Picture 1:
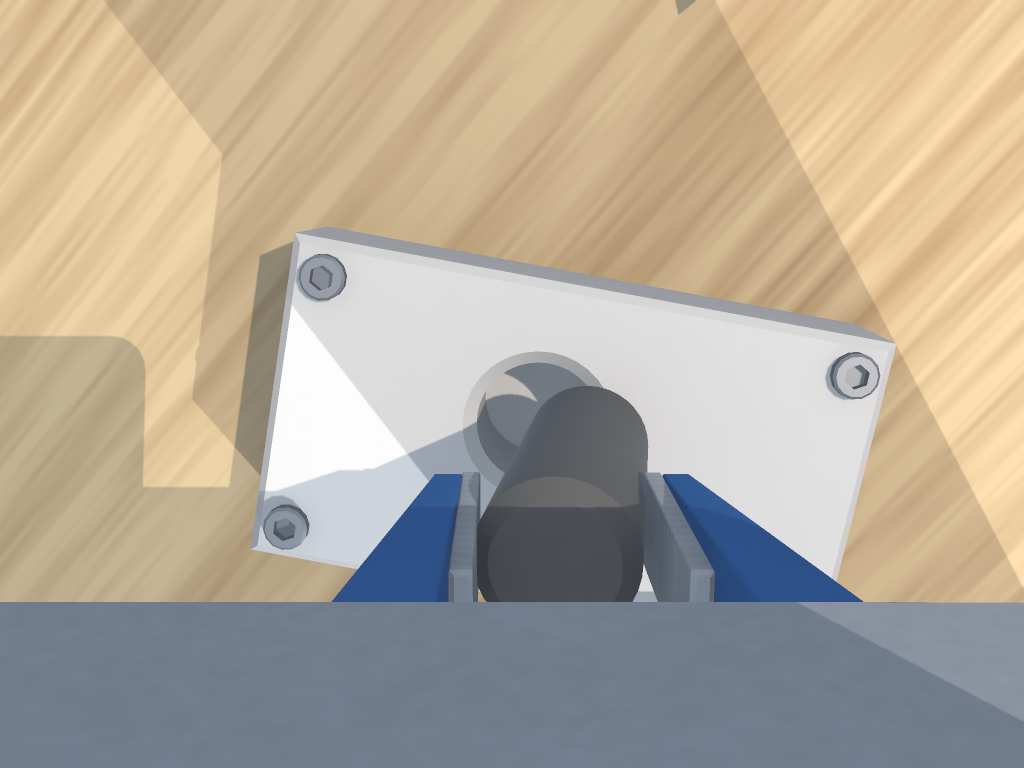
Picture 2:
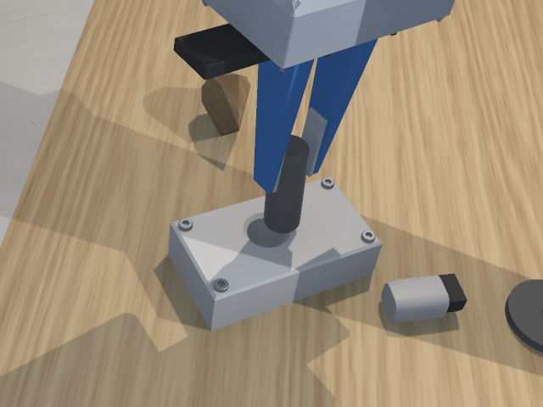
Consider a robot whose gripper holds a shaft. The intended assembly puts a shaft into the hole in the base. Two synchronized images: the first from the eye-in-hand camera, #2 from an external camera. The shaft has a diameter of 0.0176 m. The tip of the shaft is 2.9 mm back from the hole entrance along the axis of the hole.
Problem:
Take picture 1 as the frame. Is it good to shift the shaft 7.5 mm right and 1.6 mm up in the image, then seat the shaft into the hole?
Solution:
No. That move goes the wrong way. Tilt the shaft's rear end 5.3° right, pivoting on its tip. Shift the shaft 7.5 mm left and 1.6 mm up in the image. Then guide it straight in.
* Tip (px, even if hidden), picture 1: (588, 441)
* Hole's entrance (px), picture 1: (538, 426)
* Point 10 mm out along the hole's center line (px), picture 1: (536, 442)
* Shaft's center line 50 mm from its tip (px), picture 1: (556, 559)
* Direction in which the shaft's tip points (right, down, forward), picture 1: [0.13, -0.19, 0.97]
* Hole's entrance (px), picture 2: (266, 229)
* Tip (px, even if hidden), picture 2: (281, 221)
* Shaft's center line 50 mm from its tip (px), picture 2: (289, 149)
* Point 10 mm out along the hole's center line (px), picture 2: (269, 215)
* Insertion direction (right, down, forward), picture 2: [-0.13, 0.69, 0.72]
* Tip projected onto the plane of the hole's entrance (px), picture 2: (280, 225)
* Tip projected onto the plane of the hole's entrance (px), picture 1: (587, 437)

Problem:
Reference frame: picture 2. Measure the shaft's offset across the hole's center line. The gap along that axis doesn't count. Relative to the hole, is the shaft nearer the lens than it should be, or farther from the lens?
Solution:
Farther

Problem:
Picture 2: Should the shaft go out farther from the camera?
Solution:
No

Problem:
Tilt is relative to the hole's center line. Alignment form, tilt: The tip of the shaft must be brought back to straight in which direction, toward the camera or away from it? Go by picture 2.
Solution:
The tip must be brought back 4.0° toward the camera.

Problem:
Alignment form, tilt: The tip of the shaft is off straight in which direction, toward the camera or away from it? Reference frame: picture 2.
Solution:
The tip is off straight by 4.0° away from the camera.
